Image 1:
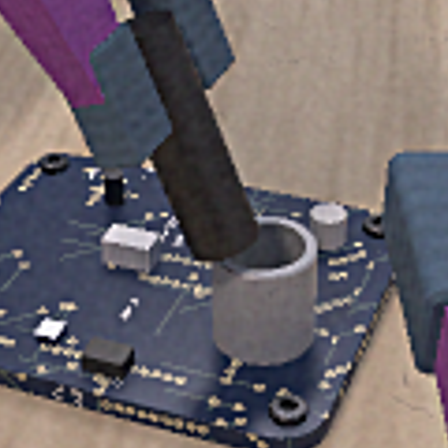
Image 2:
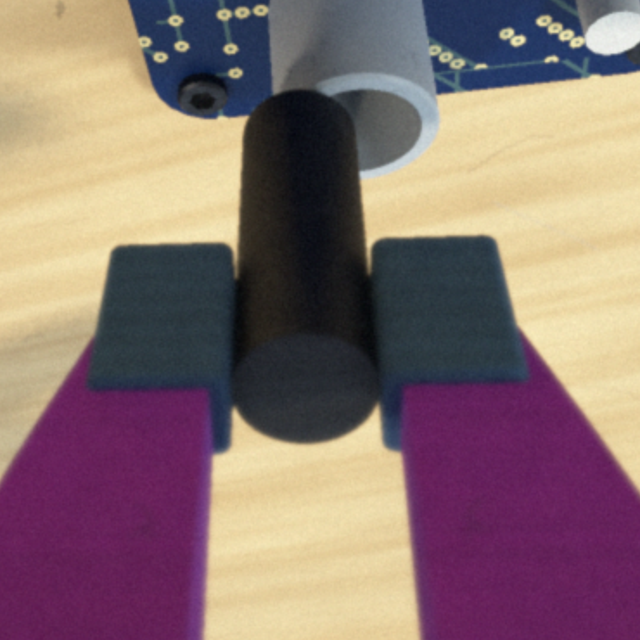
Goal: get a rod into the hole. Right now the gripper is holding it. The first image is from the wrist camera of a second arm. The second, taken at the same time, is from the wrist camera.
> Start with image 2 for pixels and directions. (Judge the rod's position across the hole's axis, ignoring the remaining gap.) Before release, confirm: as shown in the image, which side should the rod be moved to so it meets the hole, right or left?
Right
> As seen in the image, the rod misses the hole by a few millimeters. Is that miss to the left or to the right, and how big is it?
To the left, 5.6 mm
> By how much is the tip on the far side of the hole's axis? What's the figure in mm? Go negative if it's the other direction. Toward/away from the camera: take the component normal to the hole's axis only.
-4.0
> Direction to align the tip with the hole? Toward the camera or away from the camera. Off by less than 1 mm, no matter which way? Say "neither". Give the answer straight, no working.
Away
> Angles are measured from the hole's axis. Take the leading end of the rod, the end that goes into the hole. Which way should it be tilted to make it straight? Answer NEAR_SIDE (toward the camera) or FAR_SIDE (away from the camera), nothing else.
NEAR_SIDE
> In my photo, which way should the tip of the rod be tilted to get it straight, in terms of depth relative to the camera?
Toward the camera
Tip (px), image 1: [225, 241]
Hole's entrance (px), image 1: [264, 245]
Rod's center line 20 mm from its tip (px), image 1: [176, 122]
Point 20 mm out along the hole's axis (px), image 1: [264, 128]
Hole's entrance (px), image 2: [357, 132]
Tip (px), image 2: [299, 139]
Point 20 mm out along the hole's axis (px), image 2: [376, 306]
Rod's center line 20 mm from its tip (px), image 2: [302, 266]
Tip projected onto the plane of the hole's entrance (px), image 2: [297, 112]
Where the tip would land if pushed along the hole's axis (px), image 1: [225, 260]
